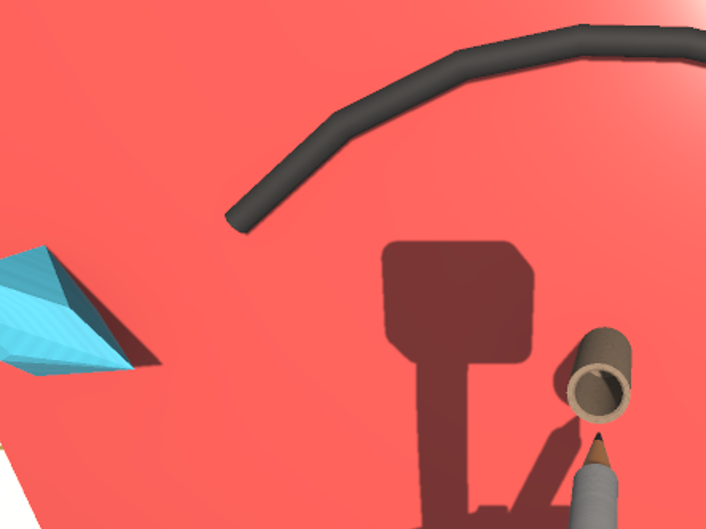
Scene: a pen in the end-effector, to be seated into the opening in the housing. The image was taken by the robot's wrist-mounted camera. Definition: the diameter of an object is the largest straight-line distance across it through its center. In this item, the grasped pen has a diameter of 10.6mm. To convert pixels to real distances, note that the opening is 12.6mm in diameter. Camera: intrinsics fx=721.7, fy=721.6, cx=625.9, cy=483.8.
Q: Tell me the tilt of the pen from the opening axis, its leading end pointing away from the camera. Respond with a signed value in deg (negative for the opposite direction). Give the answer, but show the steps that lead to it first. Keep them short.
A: If it were straight, the pen would be seen about 23° from end-on
It's seen about 30° from end-on
Its rear end leans 30 - 23 = 7° further from the camera, so its leading end points nearer to the camera
Final answer: -7
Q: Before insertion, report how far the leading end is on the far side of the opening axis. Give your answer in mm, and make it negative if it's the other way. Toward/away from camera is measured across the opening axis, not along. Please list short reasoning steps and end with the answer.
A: Leading end at (598, 433), opening at (598, 394)
Gap along the axis ≈ 2.8 mm
Pushed straight in, it lands at (599, 429)
Its miss has a component of 35.1 px further from the camera
Scale that way ≈ 3.56 px/mm
Offset = 35.1 / 3.56 = 9.9 mm
Final answer: 9.9
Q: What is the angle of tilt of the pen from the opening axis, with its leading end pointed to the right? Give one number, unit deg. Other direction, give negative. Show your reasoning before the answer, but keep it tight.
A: Leading end at (598, 433)
30 mm back along its center line: (594, 499)
If it were straight, that would be at (591, 485)
The difference has a component of 4.8 px to the right
At about 4.42 px/mm, that's 4.8 / 4.42 = 1.1 mm
Its rear end leans asin(1.1 / 30) = 2° that way, so its leading end points to the left
Final answer: -2
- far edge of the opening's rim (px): (595, 416)
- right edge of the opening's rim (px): (622, 397)
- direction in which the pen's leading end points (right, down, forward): [0.00, -0.56, 0.83]
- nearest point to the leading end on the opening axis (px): (598, 397)
